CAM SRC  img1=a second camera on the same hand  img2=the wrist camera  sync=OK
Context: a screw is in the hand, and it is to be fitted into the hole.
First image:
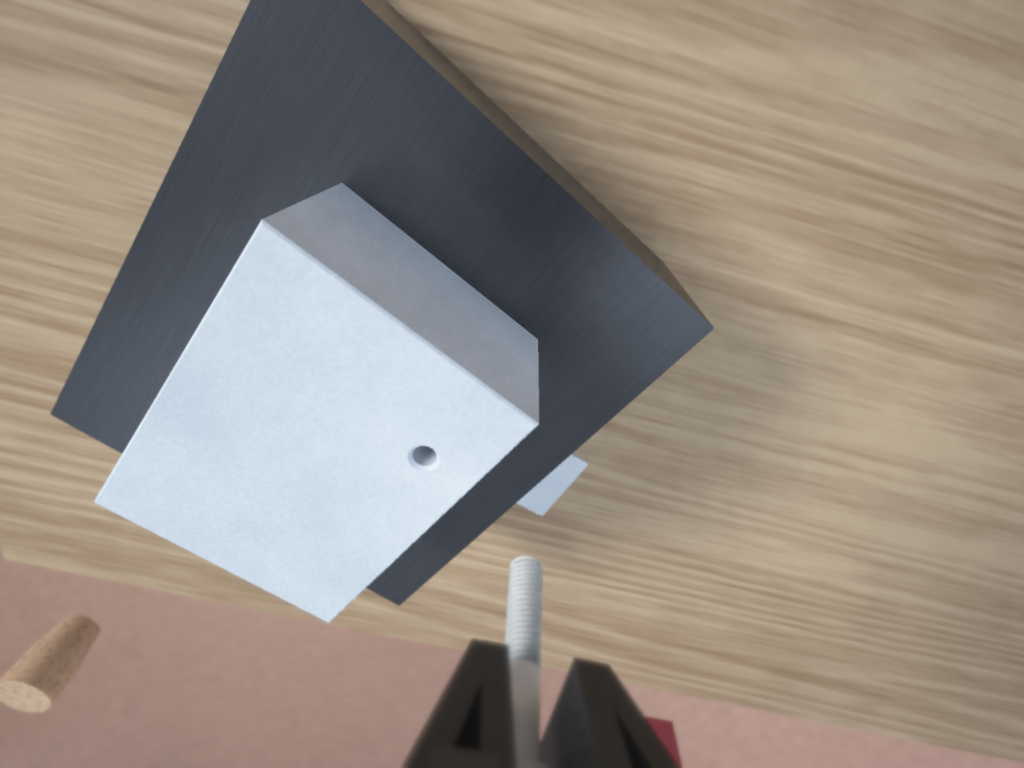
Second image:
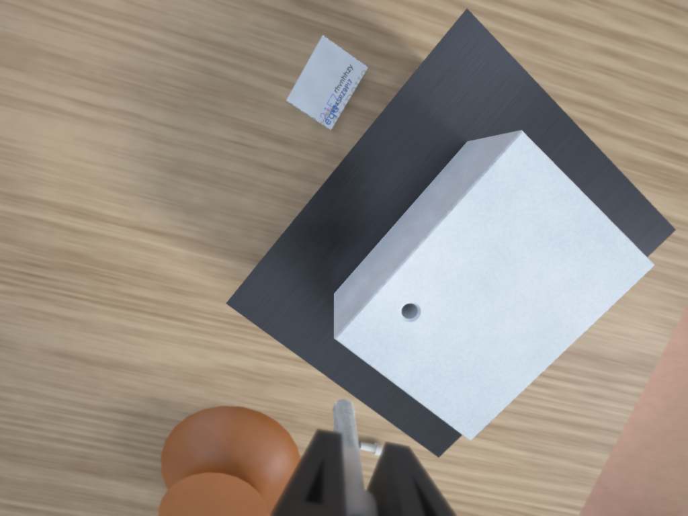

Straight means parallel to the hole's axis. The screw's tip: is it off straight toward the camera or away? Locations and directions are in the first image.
Toward, by 4°.
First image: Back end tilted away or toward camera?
away
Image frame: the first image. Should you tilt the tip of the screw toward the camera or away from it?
away
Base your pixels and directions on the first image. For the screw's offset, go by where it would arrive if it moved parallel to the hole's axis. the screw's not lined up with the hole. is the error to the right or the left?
to the right
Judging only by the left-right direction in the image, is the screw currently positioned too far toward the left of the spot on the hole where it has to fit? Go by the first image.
No
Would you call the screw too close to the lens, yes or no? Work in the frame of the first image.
Yes
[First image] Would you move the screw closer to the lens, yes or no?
No
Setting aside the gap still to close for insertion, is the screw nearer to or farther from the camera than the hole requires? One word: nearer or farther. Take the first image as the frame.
nearer
